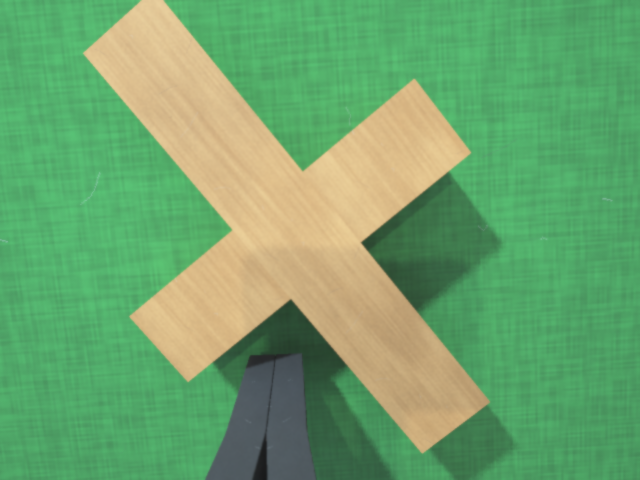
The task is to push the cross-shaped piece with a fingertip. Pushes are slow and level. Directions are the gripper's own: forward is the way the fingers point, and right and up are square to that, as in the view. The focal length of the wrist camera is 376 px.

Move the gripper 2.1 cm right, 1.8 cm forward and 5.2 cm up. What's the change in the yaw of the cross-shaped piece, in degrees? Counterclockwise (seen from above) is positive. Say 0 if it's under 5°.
14

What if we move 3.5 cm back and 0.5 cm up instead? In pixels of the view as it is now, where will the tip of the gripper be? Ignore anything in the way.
(265, 475)

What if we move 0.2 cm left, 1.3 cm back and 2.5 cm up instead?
(261, 349)
